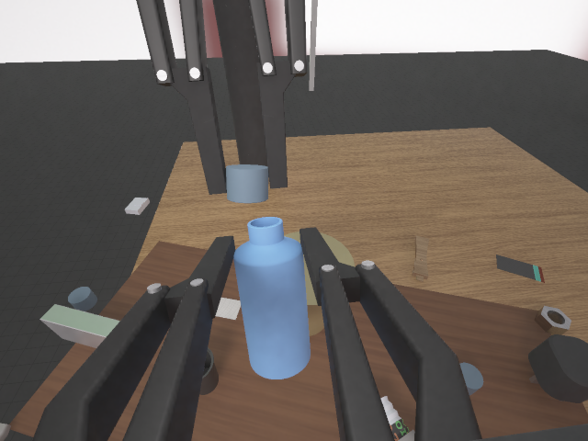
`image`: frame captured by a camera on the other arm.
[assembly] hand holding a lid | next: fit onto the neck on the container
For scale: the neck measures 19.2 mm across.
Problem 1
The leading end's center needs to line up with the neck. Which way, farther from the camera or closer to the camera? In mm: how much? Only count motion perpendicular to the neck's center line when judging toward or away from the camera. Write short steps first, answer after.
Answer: Leading end at (247, 198), neck at (264, 221)
Gap along the axis ≈ 11.2 mm
Pushed straight on, it lands at (250, 217)
Its miss has a component of 6.3 px farther from the camera
Scale that way ≈ 0.52 px/mm
Offset = 6.3 / 0.52 = 12.1 mm
=> 12.1 mm closer
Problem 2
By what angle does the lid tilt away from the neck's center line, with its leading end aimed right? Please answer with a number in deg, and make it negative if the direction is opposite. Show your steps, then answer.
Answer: Leading end at (247, 198)
10 mm back along its center line: (247, 181)
If it were straight, that would be at (245, 181)
The difference has a component of 2.1 px right
At about 1.82 px/mm, that's 2.1 / 1.82 = 1.2 mm
Its back end leans asin(1.2 / 10) = 7° that way, so its leading end points left
=> -7
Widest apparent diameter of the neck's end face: 35 px
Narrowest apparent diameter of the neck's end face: 11 px
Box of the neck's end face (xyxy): [247, 216, 282, 227]
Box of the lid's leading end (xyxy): [227, 194, 268, 203]
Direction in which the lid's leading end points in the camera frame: [-0.04, 0.95, 0.30]
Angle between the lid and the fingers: 7°
